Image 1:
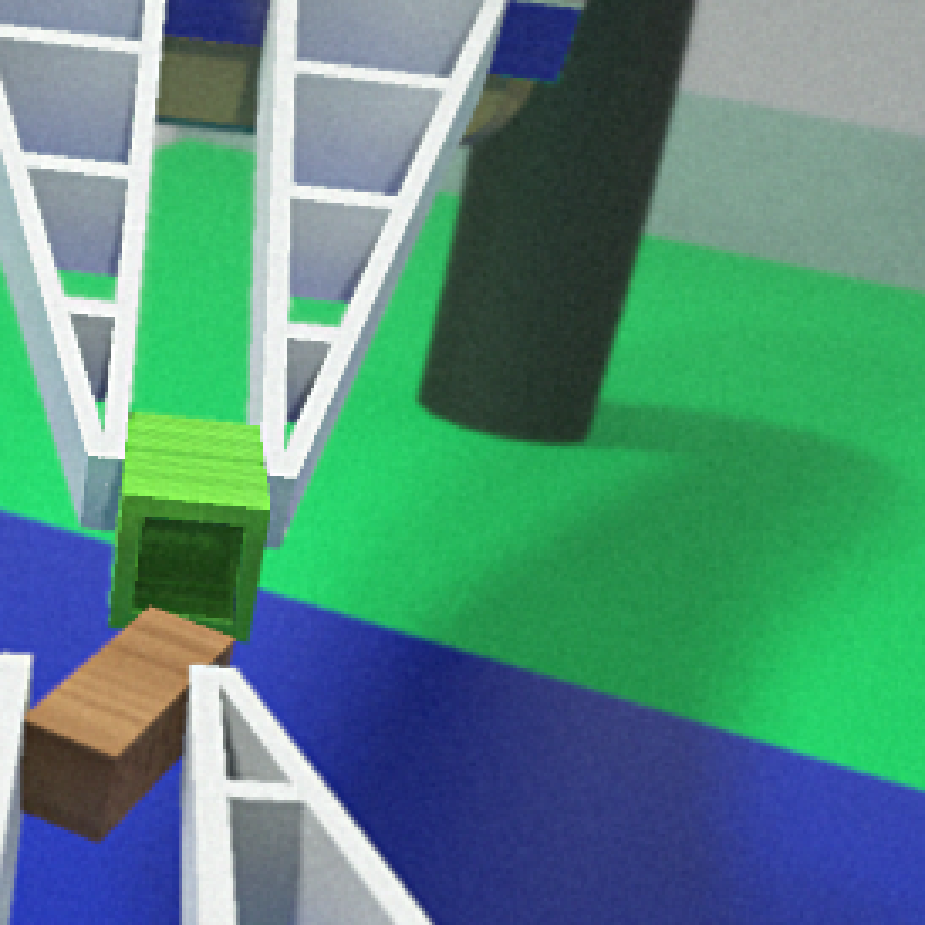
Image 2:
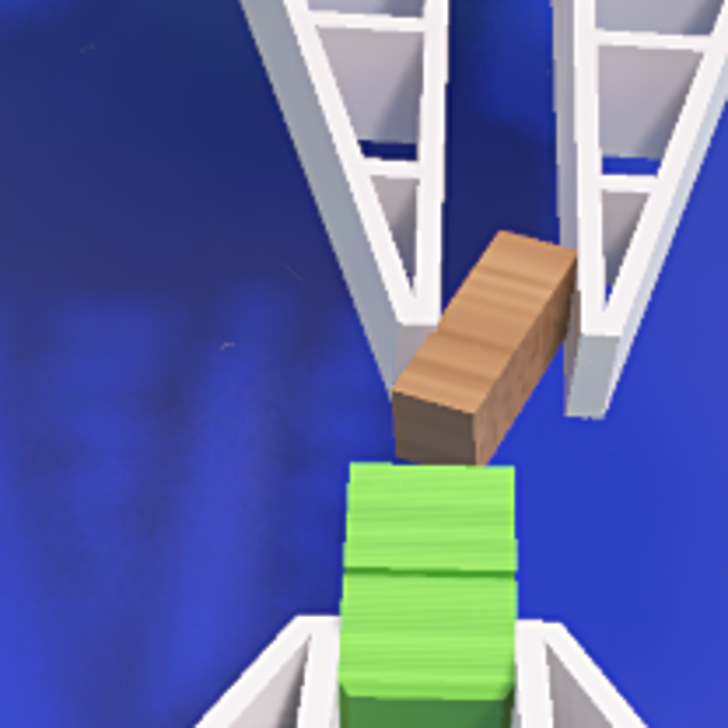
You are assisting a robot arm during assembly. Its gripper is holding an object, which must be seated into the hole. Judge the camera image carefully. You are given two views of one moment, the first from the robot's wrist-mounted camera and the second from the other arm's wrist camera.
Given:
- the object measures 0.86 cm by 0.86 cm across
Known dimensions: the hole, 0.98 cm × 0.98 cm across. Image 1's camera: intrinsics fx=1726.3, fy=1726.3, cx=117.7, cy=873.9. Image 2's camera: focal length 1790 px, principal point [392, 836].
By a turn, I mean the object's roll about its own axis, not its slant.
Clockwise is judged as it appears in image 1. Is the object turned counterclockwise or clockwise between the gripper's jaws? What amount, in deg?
clockwise, 6.9°

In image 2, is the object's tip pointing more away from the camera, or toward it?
toward

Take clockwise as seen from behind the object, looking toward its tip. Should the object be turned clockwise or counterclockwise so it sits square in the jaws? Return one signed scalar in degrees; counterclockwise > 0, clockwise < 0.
6.9

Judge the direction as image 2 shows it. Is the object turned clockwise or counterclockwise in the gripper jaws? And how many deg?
counterclockwise, 6.9°

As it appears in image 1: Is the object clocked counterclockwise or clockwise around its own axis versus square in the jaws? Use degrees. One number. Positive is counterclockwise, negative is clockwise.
-6.9
